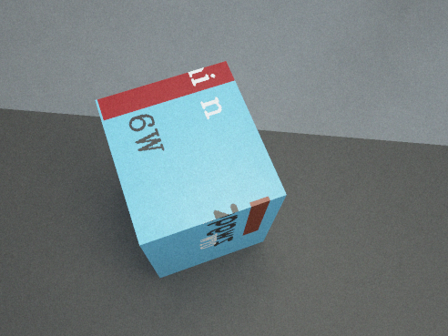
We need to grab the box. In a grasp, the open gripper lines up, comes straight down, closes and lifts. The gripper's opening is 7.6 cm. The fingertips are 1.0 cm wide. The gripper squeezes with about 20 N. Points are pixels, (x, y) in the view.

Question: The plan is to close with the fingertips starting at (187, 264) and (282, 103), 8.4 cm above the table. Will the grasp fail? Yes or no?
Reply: Yes
